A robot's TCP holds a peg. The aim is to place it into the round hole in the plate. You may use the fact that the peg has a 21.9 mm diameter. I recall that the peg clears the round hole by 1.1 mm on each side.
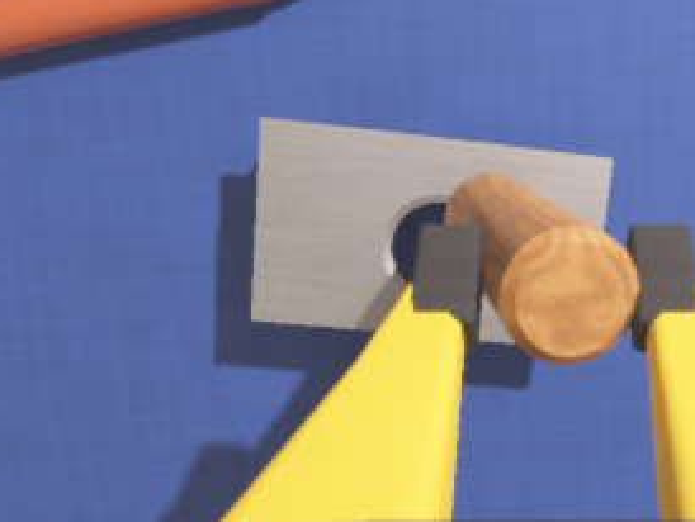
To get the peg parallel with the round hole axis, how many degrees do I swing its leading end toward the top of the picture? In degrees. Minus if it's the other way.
-0.3
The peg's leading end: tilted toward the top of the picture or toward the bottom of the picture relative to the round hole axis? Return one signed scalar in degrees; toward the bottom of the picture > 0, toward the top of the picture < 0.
-0.3
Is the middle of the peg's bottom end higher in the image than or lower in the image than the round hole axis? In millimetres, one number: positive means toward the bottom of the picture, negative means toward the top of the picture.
-9
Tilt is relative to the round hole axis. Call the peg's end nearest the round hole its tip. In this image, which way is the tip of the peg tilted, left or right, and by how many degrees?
Left, 7.9 degrees
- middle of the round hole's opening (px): (438, 250)
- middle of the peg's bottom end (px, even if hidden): (488, 216)
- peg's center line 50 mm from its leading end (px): (529, 256)
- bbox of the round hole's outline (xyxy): [390, 203, 486, 295]
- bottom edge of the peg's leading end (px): (489, 252)
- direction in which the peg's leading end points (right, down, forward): [-0.23, -0.21, 0.95]
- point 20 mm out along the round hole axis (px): (434, 266)
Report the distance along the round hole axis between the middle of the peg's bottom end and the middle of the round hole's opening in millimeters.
Hard to tell from nearly end-on: about 0 to 7 mm. A look from the side would help.
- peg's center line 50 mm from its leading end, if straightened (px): (493, 256)
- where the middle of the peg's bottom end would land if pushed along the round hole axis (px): (488, 214)
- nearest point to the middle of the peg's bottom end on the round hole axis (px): (437, 253)
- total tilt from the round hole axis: 7.9°
